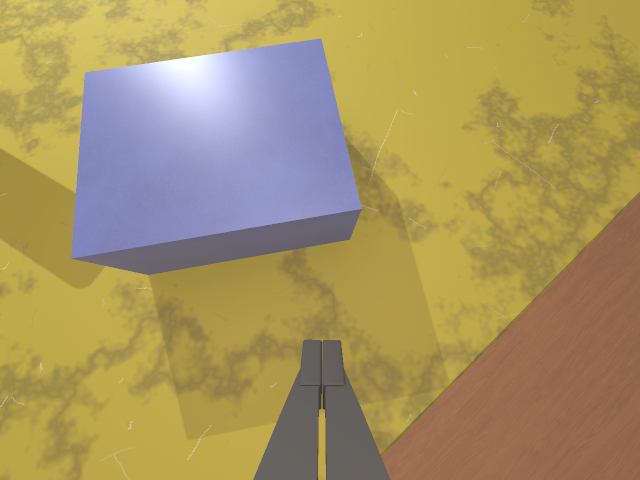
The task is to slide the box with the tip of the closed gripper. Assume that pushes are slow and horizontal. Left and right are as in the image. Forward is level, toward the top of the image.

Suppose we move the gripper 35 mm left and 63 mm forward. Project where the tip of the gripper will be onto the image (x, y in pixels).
[251, 211]

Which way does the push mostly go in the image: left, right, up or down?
up

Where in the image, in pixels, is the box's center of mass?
[229, 163]

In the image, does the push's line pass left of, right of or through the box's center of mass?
Through it

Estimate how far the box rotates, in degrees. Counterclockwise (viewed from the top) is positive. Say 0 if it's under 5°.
0
